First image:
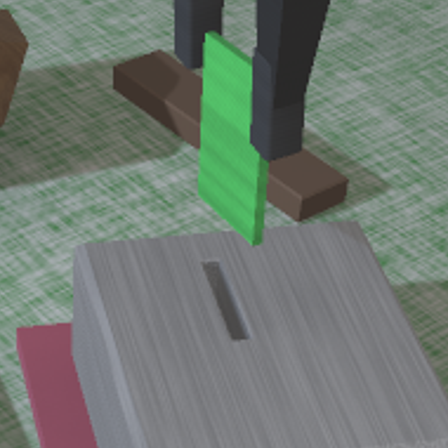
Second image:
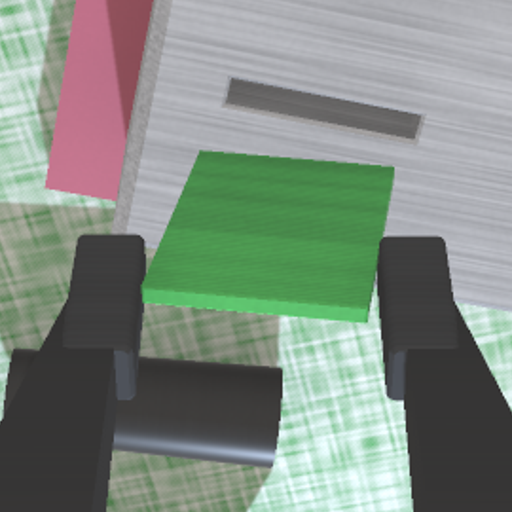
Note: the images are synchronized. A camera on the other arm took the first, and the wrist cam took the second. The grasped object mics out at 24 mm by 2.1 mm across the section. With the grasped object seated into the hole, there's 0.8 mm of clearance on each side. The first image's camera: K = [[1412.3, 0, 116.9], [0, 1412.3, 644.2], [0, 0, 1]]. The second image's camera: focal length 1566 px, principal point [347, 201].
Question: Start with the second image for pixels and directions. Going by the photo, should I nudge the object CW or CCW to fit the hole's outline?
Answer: Nudge it 11.7° CW.

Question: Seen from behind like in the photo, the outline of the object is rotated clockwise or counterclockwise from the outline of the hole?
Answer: counterclockwise

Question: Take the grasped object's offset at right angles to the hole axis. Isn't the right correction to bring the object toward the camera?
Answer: No

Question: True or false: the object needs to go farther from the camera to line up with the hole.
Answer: True

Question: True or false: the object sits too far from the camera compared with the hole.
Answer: False

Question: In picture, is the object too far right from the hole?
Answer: No

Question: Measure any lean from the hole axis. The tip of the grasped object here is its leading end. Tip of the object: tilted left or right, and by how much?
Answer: Right by 8.9°

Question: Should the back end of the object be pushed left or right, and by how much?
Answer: Right, 8.9°

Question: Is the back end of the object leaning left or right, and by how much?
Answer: Left, 8.9°

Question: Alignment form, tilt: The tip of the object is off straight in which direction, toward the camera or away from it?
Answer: The tip is off straight by 2.2° away from the camera.

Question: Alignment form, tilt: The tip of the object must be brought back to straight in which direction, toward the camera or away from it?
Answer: The tip must be brought back 2.2° toward the camera.
